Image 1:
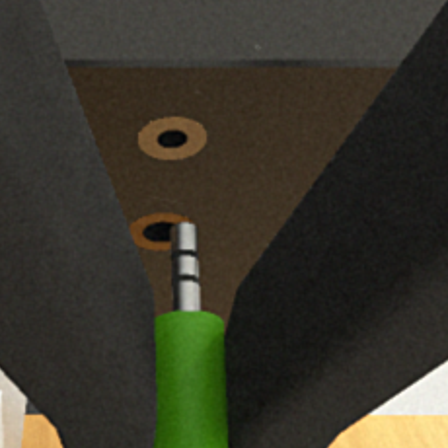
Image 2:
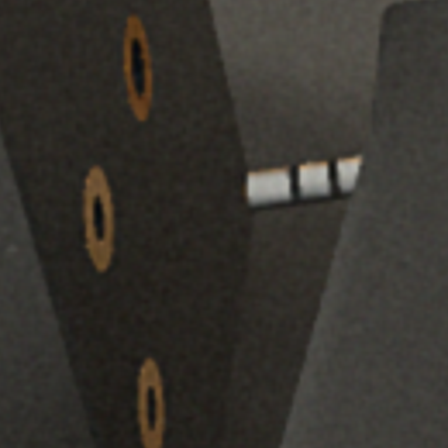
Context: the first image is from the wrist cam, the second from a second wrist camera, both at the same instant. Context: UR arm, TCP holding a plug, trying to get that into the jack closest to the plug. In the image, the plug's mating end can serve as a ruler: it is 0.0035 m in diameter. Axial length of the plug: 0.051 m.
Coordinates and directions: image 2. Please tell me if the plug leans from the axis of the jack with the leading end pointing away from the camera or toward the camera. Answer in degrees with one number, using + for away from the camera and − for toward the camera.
-2.9
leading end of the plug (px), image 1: [183, 226]
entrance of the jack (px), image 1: [172, 138]
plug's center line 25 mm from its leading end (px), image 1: [188, 408]
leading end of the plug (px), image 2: [245, 193]
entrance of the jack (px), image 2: [98, 218]
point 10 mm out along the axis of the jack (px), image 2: [207, 207]
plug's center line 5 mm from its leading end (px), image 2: [300, 185]
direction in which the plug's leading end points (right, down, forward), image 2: [-0.99, 0.14, -0.01]
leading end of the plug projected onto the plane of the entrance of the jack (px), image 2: [95, 208]
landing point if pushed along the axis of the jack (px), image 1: [180, 138]
